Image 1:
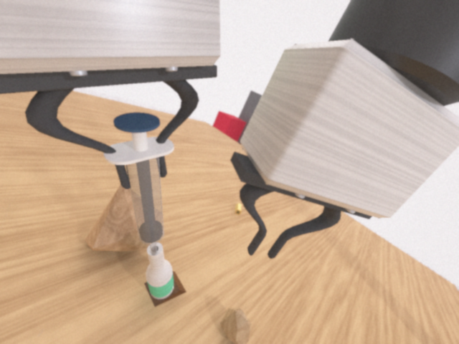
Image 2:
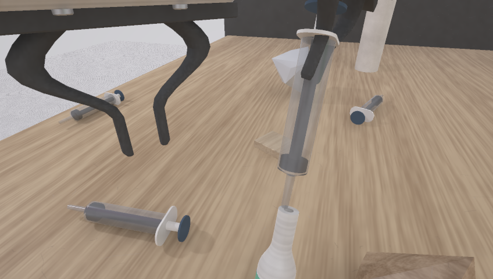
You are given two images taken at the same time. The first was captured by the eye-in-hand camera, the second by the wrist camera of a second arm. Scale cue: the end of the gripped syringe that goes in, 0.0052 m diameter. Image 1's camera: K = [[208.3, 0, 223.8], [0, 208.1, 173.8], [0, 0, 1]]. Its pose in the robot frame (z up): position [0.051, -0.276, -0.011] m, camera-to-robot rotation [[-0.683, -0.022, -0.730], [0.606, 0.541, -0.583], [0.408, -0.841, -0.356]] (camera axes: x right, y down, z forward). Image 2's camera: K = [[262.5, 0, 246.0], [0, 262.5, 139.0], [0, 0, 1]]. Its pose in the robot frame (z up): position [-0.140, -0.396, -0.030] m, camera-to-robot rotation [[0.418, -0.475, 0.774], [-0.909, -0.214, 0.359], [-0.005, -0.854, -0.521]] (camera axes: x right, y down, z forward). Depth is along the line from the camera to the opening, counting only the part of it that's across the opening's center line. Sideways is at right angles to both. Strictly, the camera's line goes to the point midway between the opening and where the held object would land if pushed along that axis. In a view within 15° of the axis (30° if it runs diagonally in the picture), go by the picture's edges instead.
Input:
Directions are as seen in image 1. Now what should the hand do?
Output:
Swing the gripped syringe's back end 2 degrees to the left, pivoting on its tip. Shift the gripped syringe 1 mm to the right and 3 mm further from the camera. Then push it straight in.
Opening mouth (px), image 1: x=154, y=248
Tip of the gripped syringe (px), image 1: x=154, y=252
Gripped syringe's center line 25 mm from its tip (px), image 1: x=151, y=232
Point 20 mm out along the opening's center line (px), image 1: x=152, y=233
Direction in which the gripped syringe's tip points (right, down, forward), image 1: [-0.13, 0.80, 0.59]
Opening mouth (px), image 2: x=288, y=210
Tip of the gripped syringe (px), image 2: x=284, y=206
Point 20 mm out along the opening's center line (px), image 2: x=295, y=176
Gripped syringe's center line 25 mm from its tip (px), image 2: x=292, y=166
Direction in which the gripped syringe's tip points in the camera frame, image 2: [-0.16, 0.97, 0.21]
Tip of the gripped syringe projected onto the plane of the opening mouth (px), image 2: x=284, y=207
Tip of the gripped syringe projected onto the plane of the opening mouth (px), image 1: x=154, y=253
